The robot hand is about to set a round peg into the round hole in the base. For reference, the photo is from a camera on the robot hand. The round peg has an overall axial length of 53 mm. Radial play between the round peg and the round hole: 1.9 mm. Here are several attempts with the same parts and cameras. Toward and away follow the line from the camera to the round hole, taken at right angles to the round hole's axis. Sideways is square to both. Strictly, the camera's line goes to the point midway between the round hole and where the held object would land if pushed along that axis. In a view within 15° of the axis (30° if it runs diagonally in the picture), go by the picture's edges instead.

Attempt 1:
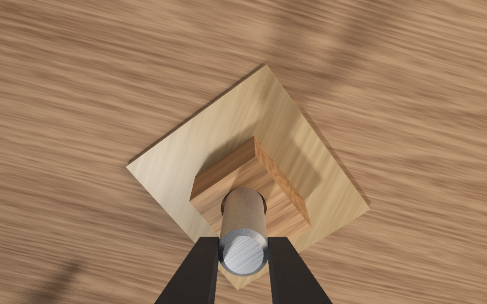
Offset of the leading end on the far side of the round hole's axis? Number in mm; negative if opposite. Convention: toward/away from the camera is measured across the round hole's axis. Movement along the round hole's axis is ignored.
-3.0

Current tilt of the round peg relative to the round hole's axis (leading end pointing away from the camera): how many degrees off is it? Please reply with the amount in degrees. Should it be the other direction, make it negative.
10

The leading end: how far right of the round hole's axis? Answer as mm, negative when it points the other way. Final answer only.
0.1
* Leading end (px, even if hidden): [244, 204]
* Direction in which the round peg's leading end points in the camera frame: [0.01, -0.18, 0.98]

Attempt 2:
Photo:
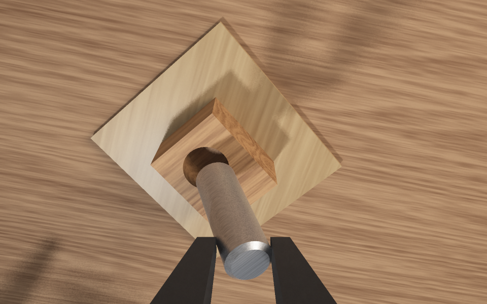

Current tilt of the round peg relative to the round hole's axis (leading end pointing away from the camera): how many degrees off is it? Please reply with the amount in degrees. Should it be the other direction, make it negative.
-6

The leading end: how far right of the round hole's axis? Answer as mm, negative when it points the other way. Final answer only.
4.2
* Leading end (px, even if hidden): [214, 177]
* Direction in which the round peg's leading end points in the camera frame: [-0.28, -0.49, 0.83]

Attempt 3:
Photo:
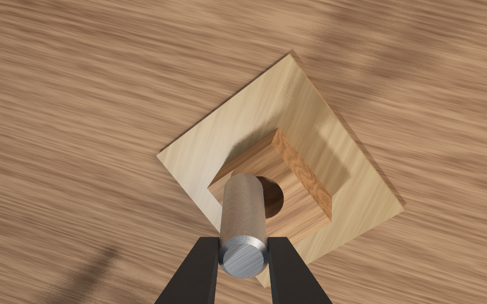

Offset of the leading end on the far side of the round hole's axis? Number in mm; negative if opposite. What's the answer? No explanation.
-1.9

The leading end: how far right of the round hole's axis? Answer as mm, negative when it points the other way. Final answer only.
-8.6
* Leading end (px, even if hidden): [243, 188]
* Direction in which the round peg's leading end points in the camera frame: [0.00, -0.35, 0.93]

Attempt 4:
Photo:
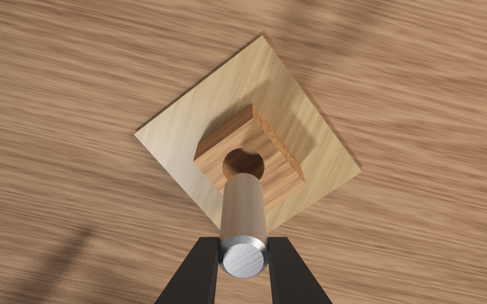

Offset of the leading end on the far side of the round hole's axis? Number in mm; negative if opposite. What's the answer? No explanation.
0.0

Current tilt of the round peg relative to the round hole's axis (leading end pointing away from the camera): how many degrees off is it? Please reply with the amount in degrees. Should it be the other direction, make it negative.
0

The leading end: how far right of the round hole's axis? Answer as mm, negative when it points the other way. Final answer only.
0.0
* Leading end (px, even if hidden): [243, 188]
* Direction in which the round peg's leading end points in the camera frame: [0.00, -0.35, 0.93]

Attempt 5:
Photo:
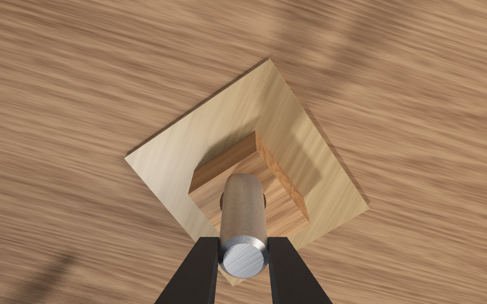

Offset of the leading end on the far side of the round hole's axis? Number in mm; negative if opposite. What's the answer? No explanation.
-7.2

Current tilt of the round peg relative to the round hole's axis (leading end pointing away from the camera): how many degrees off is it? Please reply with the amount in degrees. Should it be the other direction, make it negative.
0

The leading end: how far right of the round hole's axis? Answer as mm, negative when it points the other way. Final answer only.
0.2
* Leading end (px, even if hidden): [243, 188]
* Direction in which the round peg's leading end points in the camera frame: [0.00, -0.35, 0.93]

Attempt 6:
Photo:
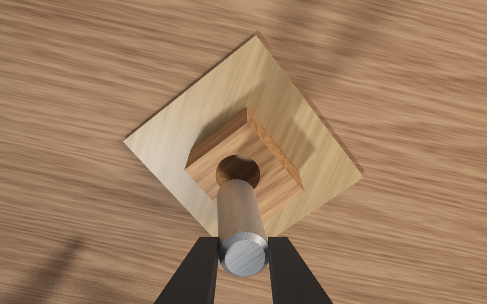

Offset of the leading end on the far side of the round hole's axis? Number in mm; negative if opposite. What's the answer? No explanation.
4.9

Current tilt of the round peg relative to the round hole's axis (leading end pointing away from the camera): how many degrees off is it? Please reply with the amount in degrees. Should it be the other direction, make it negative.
4

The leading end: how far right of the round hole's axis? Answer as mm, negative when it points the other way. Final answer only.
-0.6
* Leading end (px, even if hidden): [235, 195]
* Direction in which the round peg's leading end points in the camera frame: [-0.07, -0.28, 0.96]

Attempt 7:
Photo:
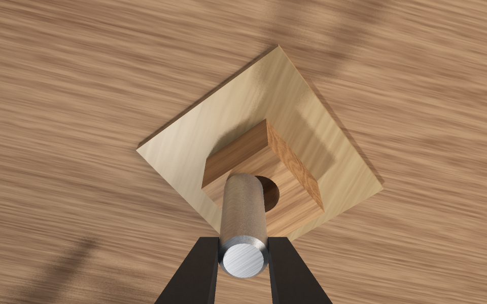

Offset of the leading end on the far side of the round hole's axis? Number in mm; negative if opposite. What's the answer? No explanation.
-4.4

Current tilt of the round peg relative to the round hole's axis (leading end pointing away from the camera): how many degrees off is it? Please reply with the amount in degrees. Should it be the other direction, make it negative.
8

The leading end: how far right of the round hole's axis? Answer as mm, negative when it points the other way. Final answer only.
-5.8
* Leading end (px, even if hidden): [243, 188]
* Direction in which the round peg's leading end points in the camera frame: [0.00, -0.35, 0.93]
